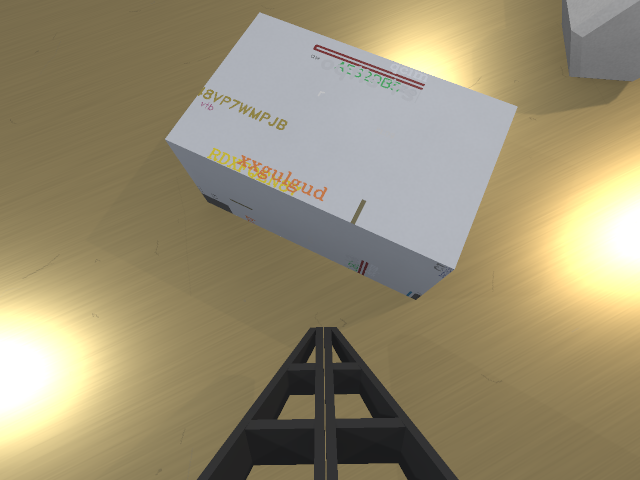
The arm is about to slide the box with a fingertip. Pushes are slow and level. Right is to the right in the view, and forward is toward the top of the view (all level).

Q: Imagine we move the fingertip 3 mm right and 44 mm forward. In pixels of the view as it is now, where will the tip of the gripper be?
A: [334, 175]

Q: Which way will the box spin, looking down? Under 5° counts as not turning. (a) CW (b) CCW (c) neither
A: c
